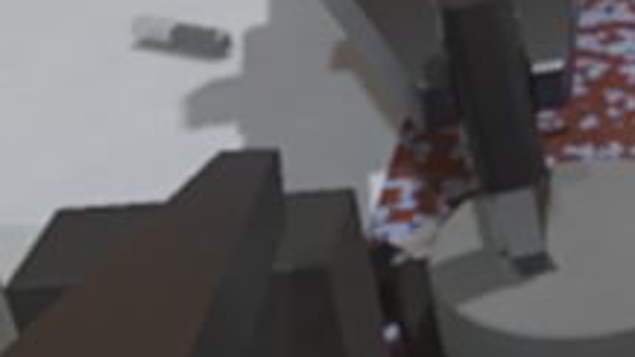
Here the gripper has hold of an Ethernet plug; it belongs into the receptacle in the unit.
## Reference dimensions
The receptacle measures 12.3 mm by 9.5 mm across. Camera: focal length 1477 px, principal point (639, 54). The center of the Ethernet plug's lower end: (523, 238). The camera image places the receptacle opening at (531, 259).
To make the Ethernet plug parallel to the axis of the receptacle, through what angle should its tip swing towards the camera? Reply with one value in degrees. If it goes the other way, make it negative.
1
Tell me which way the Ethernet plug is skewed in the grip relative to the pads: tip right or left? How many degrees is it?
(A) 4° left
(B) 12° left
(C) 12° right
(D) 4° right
D
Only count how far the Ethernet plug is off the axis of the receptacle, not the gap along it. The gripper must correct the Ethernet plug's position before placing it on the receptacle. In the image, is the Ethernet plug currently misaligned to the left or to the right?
To the left
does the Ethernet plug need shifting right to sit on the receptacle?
yes
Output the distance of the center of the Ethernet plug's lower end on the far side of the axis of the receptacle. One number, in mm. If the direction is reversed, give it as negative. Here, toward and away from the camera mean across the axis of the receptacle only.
1.9
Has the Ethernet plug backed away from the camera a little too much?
Yes
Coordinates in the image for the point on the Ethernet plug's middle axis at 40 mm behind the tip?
(485, 57)
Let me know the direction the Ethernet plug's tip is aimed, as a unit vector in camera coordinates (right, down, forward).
[0.14, 0.88, 0.46]
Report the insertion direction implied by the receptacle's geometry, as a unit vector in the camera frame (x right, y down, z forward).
[0.09, 0.89, 0.45]
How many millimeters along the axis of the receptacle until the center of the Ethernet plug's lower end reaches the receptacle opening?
3.7 mm
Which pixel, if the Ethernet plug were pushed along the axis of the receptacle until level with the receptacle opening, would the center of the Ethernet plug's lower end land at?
(525, 254)
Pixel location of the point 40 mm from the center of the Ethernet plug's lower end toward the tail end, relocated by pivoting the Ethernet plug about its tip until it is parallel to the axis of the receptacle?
(496, 54)
